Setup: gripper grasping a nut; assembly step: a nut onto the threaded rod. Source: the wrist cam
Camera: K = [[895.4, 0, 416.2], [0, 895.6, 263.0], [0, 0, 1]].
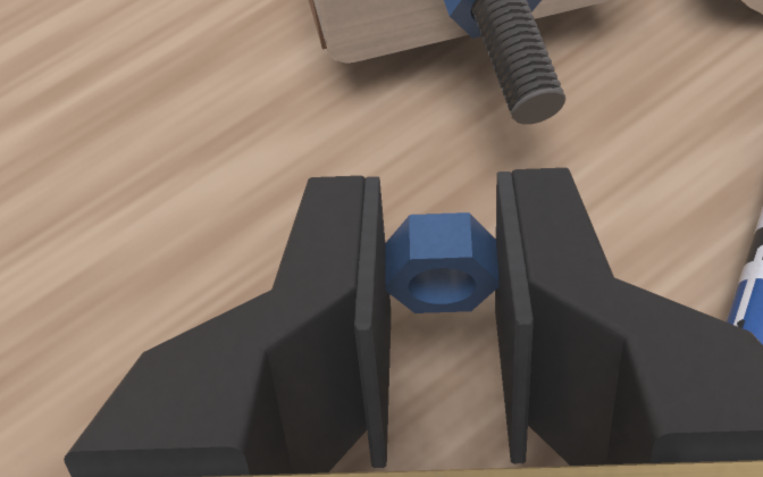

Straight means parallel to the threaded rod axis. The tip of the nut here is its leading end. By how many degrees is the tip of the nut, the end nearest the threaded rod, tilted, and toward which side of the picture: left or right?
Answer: 11.5° to the right

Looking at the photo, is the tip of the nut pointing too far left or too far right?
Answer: It's pointing too far right.

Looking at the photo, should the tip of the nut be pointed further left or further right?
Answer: It should be pointed further left.

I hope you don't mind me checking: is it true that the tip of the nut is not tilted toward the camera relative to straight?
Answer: Yes

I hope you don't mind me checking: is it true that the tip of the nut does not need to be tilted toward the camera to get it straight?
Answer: No

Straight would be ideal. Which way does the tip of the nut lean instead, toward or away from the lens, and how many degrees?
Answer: Away from the lens, 13.0°

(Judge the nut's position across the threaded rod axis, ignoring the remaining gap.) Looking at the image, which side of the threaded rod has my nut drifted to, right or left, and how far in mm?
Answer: Left, 18.0 mm

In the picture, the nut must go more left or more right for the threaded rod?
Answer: More right

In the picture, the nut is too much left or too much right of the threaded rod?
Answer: Too much left
